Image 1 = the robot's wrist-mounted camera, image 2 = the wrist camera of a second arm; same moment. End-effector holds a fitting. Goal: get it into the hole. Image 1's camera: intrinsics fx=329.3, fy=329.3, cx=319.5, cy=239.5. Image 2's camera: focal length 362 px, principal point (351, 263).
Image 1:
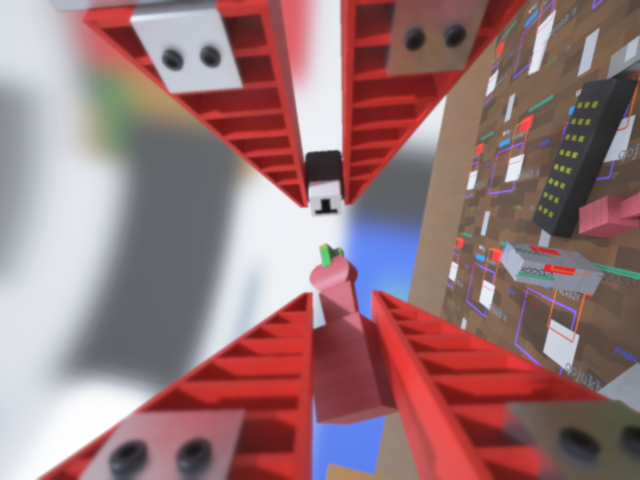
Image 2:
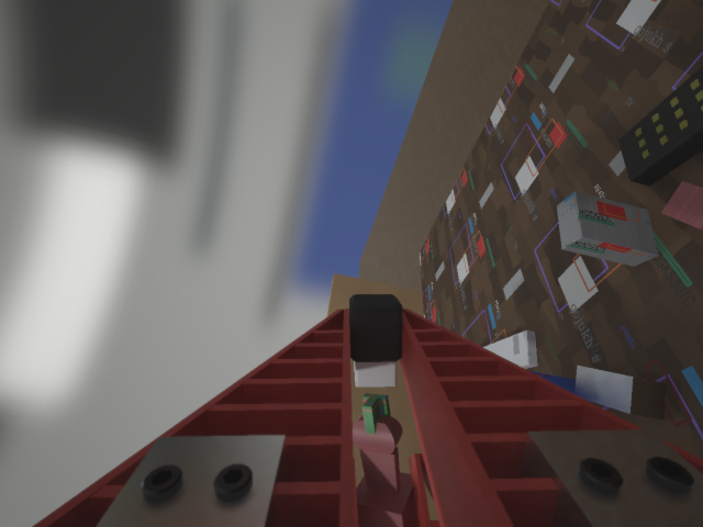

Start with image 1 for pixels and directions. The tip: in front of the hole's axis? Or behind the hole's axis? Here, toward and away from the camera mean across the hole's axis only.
Behind
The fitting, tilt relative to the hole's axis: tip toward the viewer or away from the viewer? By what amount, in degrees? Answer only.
0 degrees
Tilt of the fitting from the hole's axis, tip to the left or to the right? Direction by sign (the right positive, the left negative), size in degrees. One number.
-8
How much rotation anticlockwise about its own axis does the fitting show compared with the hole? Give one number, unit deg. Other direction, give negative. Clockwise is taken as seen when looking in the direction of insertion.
27
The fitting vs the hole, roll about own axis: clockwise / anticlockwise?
Anticlockwise
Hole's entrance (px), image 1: (325, 206)
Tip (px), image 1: (328, 249)
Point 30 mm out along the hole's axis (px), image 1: (329, 277)
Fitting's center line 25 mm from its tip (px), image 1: (340, 310)
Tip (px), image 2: (371, 399)
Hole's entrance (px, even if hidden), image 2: (374, 378)
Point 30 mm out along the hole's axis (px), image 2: (374, 472)
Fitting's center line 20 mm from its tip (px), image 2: (379, 456)
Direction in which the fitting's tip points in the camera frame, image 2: [-0.14, -0.99, -0.10]
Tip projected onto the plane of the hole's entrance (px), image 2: (371, 364)
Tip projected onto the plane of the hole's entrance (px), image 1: (327, 224)
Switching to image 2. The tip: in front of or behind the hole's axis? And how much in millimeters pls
Behind, 10.5 mm
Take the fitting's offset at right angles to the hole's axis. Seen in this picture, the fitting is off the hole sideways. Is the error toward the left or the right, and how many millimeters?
Toward the left, 0.9 mm
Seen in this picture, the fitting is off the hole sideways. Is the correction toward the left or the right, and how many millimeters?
Toward the right, 0.9 mm
